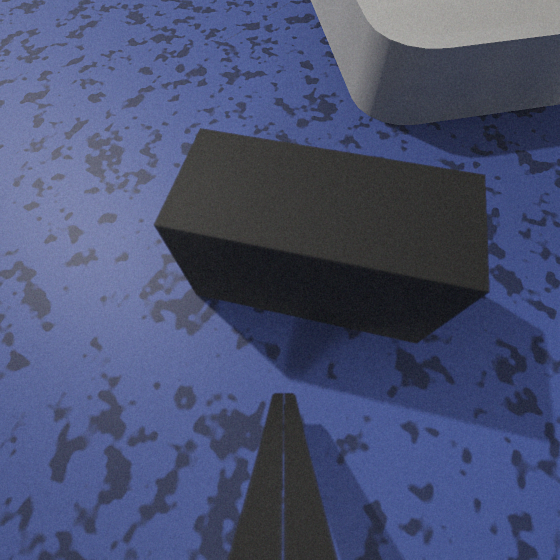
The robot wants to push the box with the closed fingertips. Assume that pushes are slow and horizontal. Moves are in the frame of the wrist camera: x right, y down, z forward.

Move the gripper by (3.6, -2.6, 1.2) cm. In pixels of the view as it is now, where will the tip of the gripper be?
(409, 295)

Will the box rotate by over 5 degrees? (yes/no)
yes

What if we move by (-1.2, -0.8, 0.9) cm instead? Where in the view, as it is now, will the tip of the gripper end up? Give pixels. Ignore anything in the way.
(240, 360)

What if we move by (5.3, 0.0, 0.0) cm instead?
(495, 400)
